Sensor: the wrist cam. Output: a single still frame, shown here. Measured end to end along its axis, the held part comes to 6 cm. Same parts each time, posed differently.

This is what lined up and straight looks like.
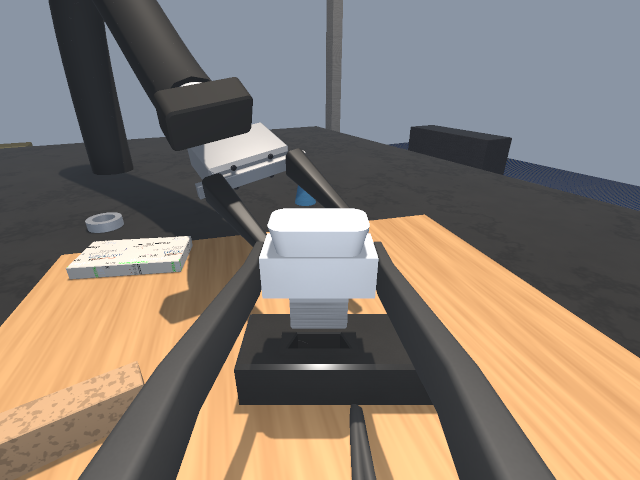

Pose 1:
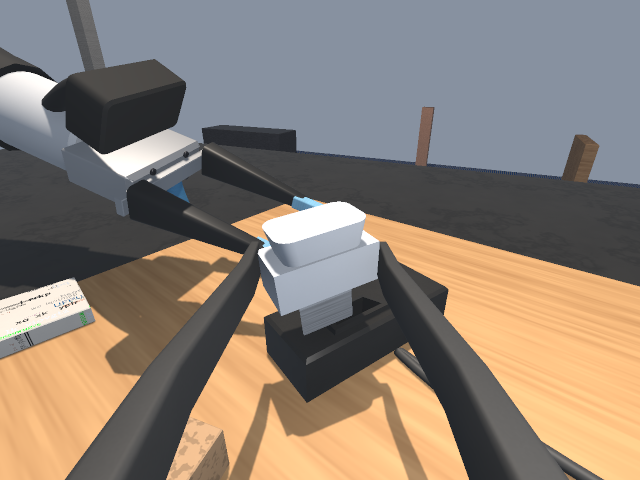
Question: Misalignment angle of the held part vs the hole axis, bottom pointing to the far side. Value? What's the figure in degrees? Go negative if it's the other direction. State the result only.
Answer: 3
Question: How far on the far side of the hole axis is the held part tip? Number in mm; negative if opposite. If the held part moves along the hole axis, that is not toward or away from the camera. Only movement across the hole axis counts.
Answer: -15.1
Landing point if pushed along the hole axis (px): (325, 323)

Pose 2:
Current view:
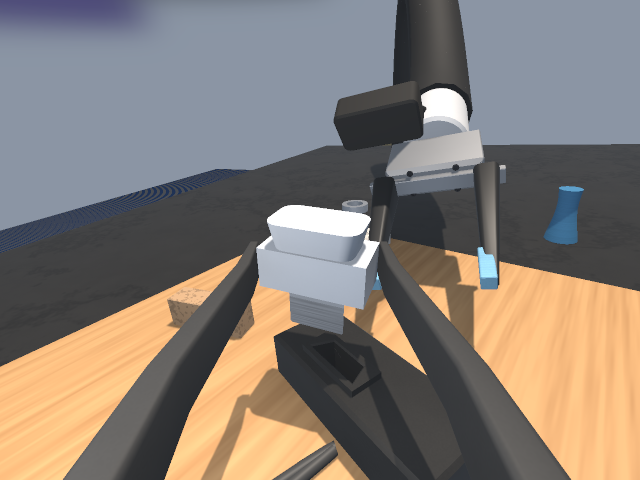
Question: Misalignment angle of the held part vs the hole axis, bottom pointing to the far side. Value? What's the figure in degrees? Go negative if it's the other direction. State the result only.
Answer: 3
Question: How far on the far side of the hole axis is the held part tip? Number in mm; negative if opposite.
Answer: 13.0
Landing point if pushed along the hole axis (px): (320, 341)

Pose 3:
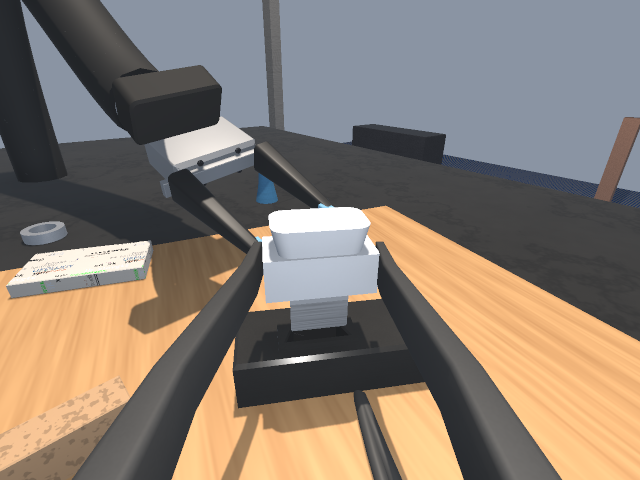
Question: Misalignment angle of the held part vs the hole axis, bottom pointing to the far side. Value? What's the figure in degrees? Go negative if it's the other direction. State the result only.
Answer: 0
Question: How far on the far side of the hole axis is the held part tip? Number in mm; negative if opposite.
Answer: 0.3
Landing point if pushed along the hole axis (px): (318, 329)

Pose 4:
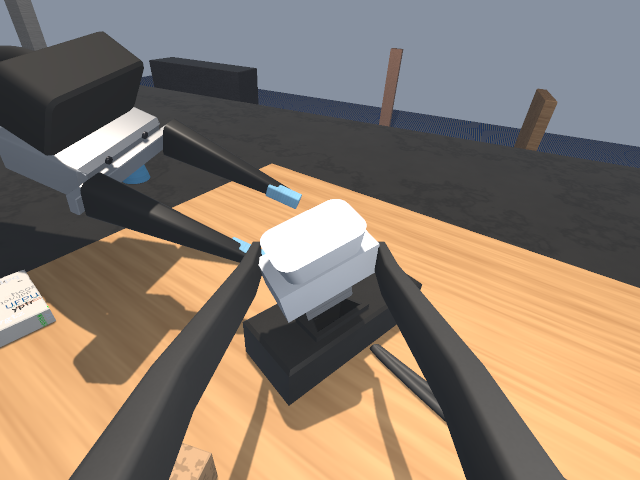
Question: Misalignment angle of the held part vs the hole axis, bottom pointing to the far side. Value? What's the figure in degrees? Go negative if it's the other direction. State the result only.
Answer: 15
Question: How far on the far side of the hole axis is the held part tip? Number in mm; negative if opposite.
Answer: -0.9
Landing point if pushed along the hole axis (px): (326, 310)

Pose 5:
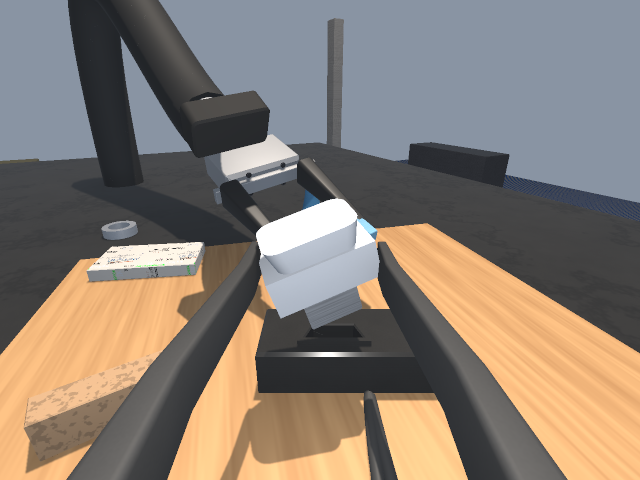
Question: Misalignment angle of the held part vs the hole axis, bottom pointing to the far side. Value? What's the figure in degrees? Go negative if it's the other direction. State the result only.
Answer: 13
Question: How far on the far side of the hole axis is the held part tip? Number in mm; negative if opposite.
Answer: -6.5
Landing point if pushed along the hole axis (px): (334, 337)
